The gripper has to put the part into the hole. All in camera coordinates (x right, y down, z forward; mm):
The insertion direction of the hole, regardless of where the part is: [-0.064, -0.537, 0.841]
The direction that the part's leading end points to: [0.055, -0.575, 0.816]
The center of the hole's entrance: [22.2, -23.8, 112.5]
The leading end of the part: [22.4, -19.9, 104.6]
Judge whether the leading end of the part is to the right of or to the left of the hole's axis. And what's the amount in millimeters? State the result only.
0 mm
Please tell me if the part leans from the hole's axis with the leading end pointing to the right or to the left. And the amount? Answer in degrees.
Right, 6.8°
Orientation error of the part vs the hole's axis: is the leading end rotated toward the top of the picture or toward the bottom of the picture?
Up
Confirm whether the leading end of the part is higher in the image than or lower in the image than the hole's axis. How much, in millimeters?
Higher, 1 mm
